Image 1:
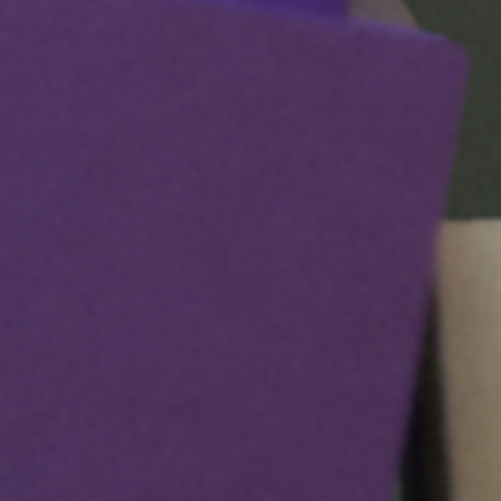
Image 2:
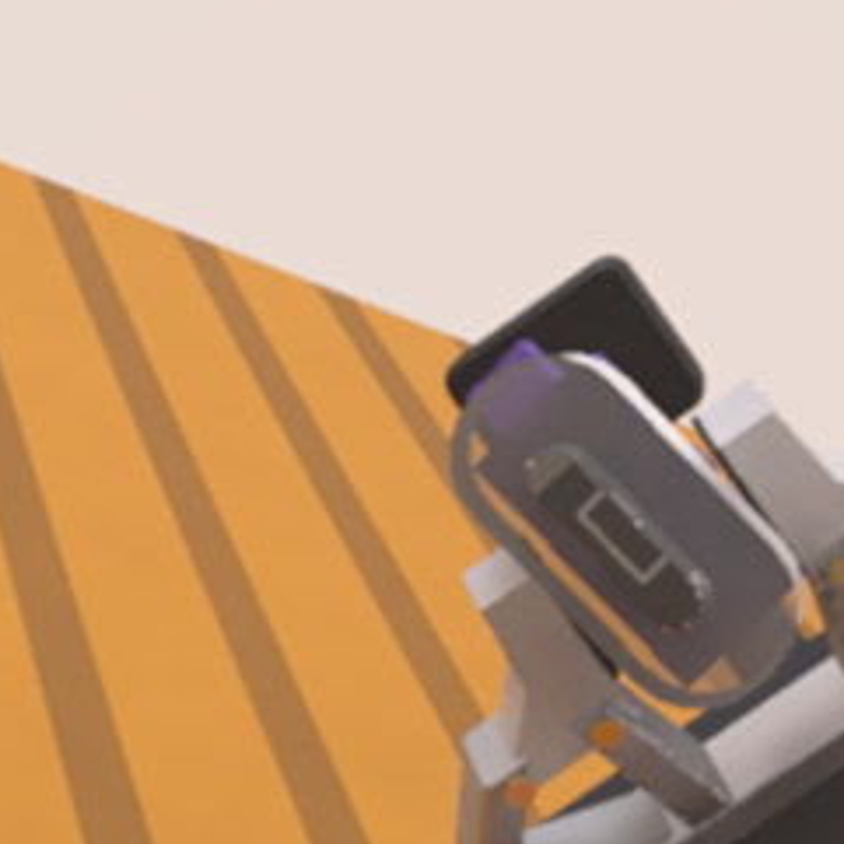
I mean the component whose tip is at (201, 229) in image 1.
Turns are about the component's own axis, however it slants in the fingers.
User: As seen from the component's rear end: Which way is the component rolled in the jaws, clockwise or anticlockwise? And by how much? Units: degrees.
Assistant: Clockwise, 10°

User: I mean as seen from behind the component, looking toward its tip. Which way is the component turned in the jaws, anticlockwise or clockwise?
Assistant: Clockwise

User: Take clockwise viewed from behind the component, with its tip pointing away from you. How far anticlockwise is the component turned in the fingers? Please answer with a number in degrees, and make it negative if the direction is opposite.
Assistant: -10

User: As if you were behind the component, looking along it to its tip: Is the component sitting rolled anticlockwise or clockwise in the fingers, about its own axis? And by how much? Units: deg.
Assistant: Clockwise, 10°
